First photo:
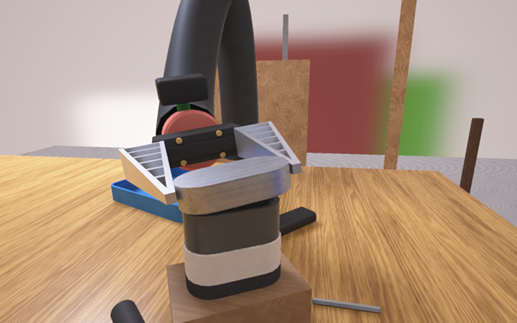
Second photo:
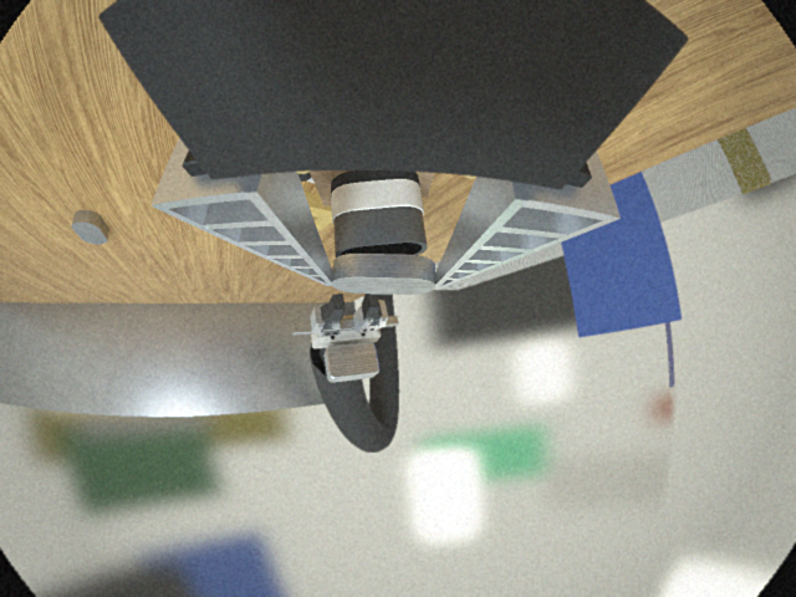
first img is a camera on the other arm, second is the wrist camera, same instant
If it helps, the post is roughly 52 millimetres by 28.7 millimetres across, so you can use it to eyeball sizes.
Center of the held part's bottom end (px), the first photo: (236, 194)
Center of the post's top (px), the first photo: (231, 201)
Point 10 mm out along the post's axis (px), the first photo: (231, 183)
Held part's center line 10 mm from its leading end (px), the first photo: (232, 175)
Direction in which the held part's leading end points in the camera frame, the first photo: [0.15, 0.96, 0.25]
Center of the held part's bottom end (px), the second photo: (384, 264)
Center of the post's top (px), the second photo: (381, 252)
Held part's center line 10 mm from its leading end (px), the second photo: (383, 281)
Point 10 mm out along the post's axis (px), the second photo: (383, 269)
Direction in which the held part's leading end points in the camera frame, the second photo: [0.01, -0.97, 0.24]
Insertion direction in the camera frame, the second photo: [-0.11, -0.98, 0.17]
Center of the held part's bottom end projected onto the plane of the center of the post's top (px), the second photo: (383, 255)
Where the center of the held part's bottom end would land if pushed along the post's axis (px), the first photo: (236, 204)

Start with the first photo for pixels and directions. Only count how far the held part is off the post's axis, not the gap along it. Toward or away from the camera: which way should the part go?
Away from the camera

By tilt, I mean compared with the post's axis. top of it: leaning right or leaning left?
left

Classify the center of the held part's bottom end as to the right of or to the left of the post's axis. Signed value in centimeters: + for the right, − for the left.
+0.2

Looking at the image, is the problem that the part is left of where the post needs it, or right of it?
It's right of it.

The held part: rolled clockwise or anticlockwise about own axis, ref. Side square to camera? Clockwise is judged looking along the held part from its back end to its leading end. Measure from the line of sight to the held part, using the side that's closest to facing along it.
Anticlockwise

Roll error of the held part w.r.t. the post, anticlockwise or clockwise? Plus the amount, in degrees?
1° clockwise

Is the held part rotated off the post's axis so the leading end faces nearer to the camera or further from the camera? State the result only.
Nearer
